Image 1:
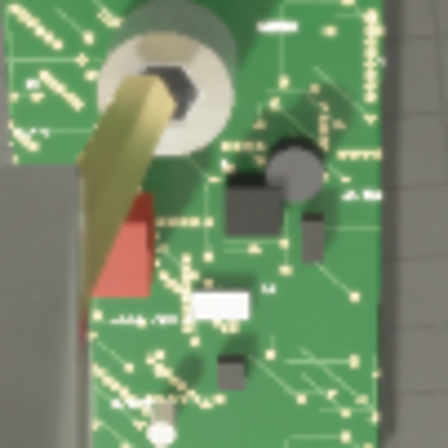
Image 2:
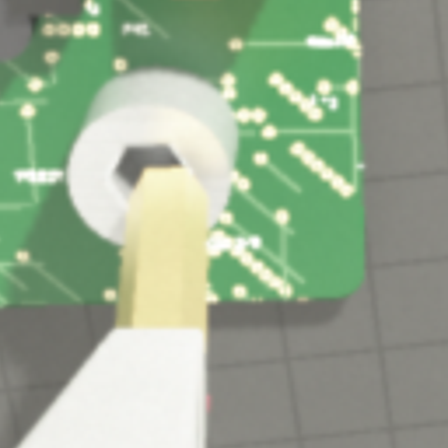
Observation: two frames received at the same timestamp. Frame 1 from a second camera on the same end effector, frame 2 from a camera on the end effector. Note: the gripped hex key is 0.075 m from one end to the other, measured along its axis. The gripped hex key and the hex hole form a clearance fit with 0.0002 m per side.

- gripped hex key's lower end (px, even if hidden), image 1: (143, 101)
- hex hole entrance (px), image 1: (164, 95)
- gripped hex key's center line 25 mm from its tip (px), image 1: (97, 194)
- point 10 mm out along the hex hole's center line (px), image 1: (156, 132)
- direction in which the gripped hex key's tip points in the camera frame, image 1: [0.08, -0.28, 0.96]
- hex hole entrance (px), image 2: (149, 179)
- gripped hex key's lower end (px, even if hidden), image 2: (168, 197)
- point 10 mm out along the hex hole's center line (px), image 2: (137, 223)
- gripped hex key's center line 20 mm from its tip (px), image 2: (162, 302)
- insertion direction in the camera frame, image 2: [-0.05, -0.36, 0.93]
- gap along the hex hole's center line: 0.31 cm
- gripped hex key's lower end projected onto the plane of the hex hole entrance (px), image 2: (171, 184)
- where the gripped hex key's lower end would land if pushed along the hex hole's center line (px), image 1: (146, 90)
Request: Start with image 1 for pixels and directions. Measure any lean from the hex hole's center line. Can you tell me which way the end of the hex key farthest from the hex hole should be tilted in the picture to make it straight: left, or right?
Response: Right
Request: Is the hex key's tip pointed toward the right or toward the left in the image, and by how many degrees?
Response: Toward the right, 5°
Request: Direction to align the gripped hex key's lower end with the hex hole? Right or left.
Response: right
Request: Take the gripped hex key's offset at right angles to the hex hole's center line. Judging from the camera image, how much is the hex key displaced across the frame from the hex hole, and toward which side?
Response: 2.3 mm toward the left
